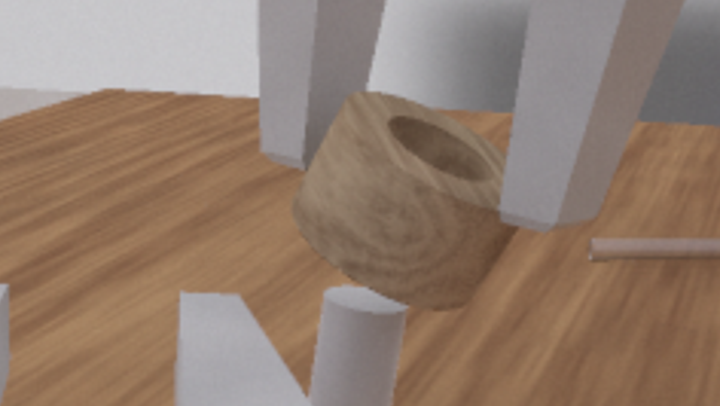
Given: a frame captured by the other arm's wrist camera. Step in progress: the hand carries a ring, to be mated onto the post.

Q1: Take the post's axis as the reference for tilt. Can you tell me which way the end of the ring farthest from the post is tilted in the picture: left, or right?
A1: Right
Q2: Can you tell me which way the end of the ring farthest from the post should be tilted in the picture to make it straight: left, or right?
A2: Left
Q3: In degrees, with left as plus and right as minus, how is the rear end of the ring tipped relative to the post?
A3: -19°
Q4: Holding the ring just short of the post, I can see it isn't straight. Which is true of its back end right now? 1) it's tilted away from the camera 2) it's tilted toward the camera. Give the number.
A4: 2
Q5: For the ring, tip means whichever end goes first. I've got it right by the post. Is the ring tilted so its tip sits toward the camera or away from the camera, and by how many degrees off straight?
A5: Tip away from the camera, 12°
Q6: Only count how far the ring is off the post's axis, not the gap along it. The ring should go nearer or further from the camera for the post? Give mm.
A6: Further, 4.4 mm.
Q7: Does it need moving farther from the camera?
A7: Yes.
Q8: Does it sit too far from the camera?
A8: No.
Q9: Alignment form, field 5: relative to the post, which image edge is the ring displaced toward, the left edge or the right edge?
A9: Right edge
